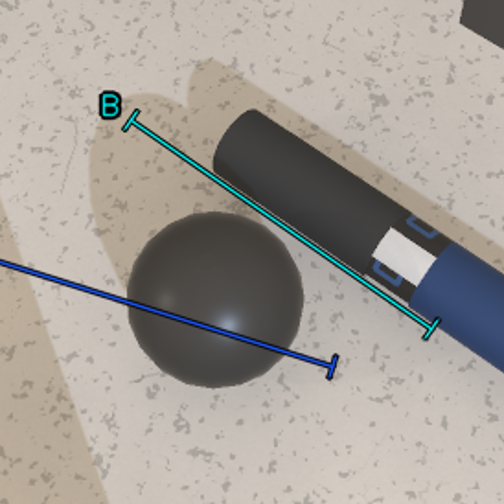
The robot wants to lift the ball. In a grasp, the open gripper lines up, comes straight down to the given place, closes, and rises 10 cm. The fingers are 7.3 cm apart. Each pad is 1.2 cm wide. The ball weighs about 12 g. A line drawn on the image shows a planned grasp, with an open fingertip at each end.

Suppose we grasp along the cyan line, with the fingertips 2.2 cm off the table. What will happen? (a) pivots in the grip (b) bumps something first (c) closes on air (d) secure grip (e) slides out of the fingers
e
